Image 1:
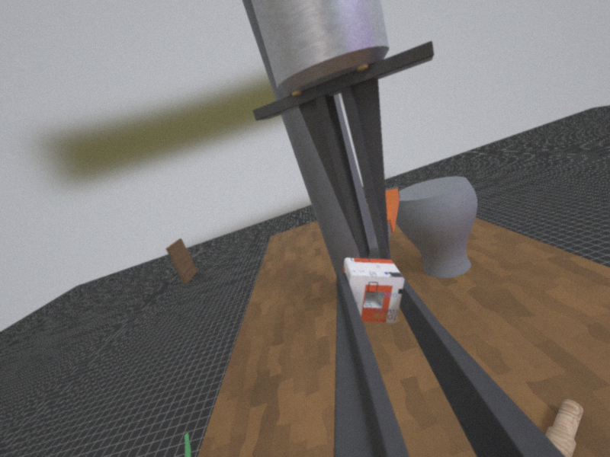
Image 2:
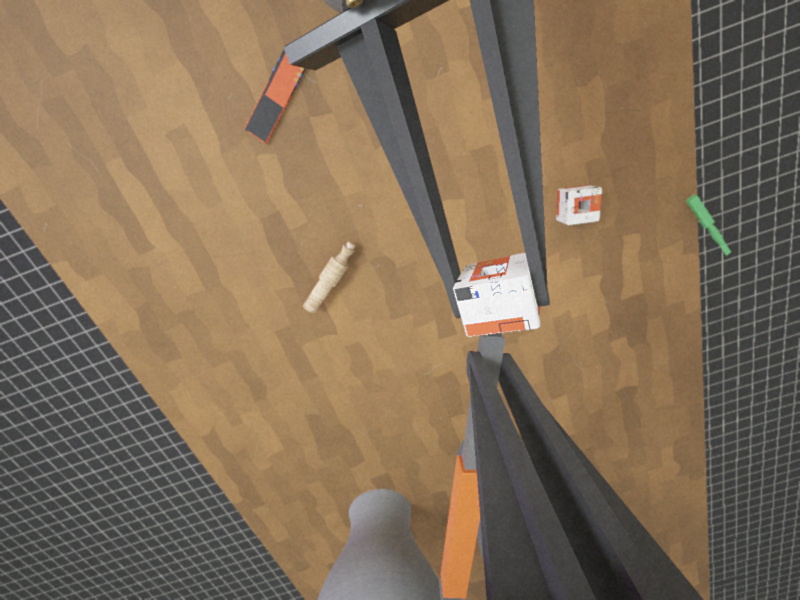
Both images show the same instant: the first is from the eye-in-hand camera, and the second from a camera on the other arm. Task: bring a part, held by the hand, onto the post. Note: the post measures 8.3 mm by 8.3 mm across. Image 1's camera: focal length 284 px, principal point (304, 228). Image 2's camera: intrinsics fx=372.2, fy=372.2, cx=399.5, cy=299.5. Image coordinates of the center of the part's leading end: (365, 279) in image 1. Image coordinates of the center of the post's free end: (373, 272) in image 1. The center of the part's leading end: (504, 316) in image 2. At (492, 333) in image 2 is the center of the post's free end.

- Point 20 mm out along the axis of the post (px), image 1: (368, 292)
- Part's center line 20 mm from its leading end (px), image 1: (374, 299)
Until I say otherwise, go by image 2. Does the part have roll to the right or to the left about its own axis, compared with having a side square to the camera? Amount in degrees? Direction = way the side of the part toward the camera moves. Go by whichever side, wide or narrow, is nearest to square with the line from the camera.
Left, 11°
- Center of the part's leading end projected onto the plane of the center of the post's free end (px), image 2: (502, 333)
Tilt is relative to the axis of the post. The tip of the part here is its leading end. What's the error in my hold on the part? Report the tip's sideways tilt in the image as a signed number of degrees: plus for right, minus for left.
20°
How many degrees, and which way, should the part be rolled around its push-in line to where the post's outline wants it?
20° counterclockwise.
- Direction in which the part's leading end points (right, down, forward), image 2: [0.31, 0.90, 0.31]
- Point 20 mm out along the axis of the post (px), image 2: (500, 285)
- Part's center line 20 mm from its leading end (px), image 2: (493, 270)
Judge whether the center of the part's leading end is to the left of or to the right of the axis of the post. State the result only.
Right
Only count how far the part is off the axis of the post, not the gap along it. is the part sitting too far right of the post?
yes
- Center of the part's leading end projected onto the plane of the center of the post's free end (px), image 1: (367, 272)
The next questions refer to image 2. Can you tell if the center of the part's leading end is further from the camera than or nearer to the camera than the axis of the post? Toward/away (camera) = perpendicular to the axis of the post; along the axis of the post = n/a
Further
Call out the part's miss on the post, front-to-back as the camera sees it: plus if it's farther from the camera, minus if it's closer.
+1 mm
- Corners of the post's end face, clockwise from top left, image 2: (482, 329), (498, 330), (502, 337), (486, 336)
